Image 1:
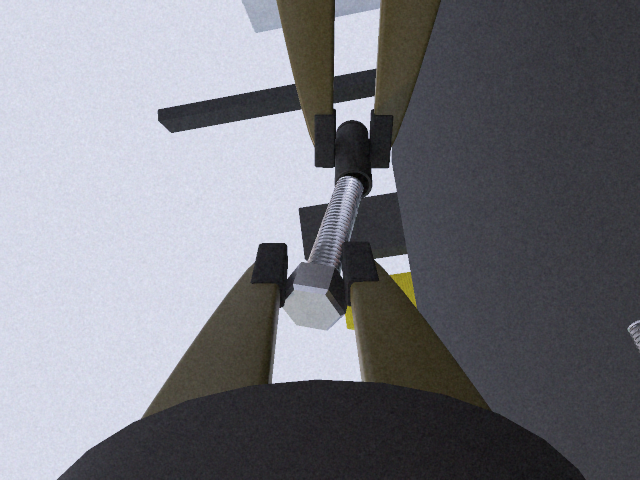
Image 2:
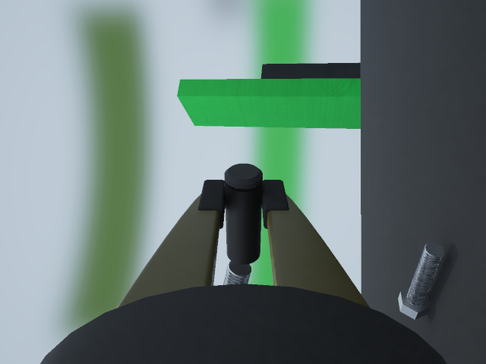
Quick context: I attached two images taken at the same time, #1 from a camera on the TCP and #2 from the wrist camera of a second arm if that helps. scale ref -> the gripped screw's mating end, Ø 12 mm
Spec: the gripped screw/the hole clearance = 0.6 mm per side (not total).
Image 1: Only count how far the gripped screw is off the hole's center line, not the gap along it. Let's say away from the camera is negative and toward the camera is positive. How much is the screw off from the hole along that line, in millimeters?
+3.1 mm
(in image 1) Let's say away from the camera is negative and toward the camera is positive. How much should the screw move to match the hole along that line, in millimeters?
-3.1 mm
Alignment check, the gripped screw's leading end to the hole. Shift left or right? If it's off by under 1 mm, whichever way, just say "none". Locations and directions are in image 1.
right
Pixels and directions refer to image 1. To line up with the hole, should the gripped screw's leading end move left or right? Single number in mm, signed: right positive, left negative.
1.6
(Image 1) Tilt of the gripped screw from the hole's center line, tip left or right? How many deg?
right, 11 degrees
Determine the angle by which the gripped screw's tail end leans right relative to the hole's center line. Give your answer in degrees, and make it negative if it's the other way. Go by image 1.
-11
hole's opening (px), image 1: (353, 185)
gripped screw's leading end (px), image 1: (349, 187)
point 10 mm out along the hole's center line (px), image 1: (353, 199)
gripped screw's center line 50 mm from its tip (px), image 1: (323, 270)
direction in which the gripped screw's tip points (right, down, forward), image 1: [0.22, -0.63, 0.75]
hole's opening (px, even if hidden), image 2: (243, 253)
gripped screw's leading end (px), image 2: (239, 266)
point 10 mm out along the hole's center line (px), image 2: (243, 268)
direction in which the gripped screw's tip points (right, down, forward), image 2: [0.19, -0.83, -0.52]
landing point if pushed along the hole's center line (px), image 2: (239, 257)
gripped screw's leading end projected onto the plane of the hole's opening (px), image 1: (349, 179)
